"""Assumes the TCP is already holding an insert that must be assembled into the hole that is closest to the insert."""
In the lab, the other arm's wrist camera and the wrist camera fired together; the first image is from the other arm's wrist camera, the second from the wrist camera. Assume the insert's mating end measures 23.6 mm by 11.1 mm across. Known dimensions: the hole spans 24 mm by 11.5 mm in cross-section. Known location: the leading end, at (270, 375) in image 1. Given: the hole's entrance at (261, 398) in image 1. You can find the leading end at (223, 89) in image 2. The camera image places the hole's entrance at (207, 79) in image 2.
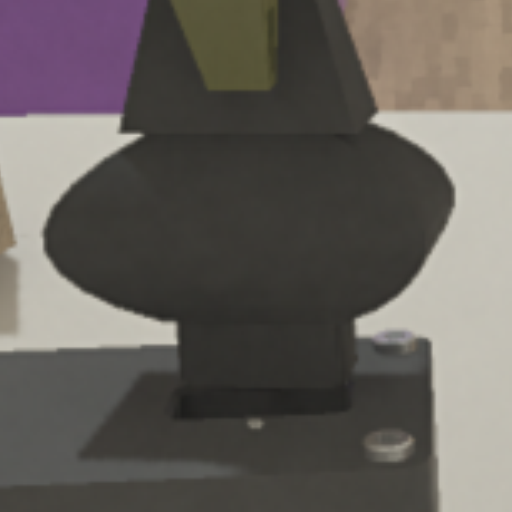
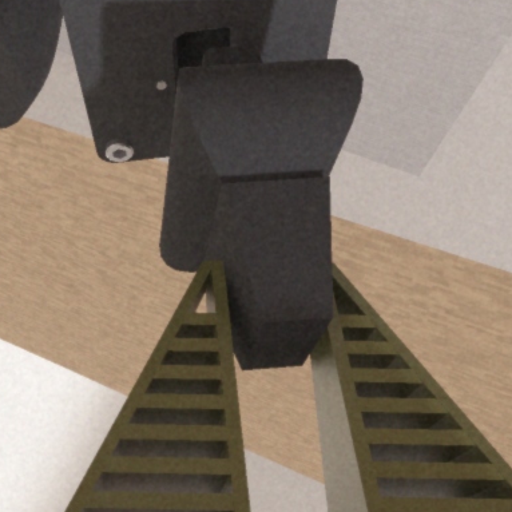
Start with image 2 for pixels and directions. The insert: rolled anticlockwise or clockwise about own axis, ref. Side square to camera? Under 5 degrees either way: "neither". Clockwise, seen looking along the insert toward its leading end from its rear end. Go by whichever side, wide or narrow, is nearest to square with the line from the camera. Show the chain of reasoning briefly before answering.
Across its leading end, its midline runs from (197, 90) to (248, 87)
Square to the camera, that would run from (198, 96) to (248, 82)
So it's rolled about 17° clockwise
Final answer: clockwise

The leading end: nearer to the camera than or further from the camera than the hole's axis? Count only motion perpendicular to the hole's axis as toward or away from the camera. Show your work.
Image 2: leading end at (223, 89), hole at (207, 79)
Image 1: leading end at (270, 375), hole at (261, 398)
Let g be the gap along the axis, d the offset away from image 2's camera, and s the offset to the right in image 2
s ≈ 2.9 mm
In image 2 it looks 2.6 mm out along the axis: 0.71 g + 0.71 d - 0.01 s = 2.6
In image 1 it looks 1.5 mm across the axis (right is positive): 1.0 d + 0.02 s = 1.5
Solving: g = 2.3 mm, d = 1.4 mm
Final answer: further

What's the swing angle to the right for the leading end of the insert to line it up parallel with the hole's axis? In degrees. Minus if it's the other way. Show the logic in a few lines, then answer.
Leading end at (223, 89)
50 mm back along its center line: (274, 306)
If it were straight, that would be at (259, 306)
The difference has a component of 15.3 px to the right
At about 6.17 px/mm, that's 15.3 / 6.17 = 2.5 mm
Its rear end leans asin(2.5 / 50) = 3° that way, so its leading end points to the left
Final answer: 3

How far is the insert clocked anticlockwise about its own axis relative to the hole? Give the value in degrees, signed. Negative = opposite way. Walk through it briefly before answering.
Across its leading end, its midline runs from (197, 90) to (248, 87)
Matched to the hole, that would run from (197, 93) to (249, 84)
So it's rolled about 8° clockwise
Final answer: -8
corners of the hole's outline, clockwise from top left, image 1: (180, 387), (349, 380), (345, 410), (168, 418)
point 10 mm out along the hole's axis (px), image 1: (255, 331)
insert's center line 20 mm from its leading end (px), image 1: (260, 237)
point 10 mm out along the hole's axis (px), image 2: (212, 114)
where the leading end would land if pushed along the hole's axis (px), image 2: (222, 81)
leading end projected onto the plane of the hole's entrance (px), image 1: (271, 390)

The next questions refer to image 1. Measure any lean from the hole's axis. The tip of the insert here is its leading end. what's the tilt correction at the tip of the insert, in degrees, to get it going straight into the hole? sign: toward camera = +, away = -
-3°

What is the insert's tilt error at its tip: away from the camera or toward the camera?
The tip is off by 3° toward the camera.

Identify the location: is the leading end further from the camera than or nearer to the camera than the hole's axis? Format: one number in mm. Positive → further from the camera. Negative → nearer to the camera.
2.8

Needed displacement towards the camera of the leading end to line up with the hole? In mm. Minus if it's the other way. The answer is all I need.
2.8
